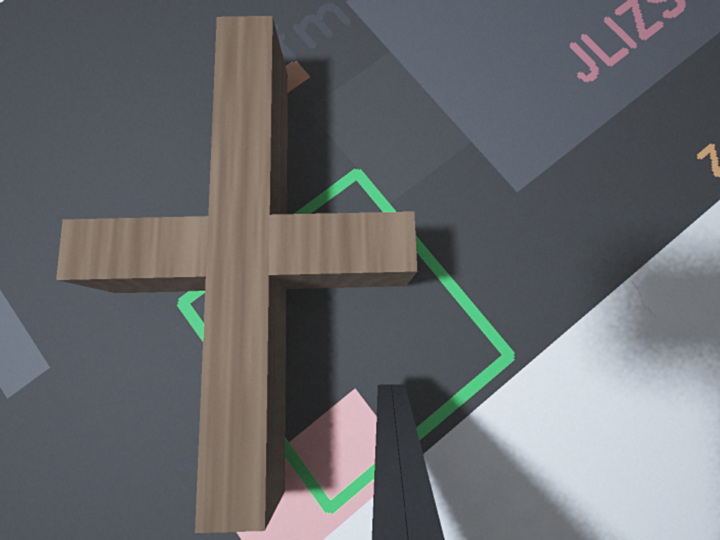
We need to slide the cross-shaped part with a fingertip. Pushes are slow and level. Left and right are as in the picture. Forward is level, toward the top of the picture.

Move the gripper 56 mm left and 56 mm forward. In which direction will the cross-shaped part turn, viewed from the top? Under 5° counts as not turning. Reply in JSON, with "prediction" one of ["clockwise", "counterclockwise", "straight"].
{"prediction": "straight"}

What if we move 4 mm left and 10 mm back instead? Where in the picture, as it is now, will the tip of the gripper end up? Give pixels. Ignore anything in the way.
(379, 424)

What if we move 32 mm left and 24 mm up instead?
(275, 402)

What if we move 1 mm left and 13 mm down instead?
(383, 388)

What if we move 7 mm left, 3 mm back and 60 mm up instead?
(378, 445)
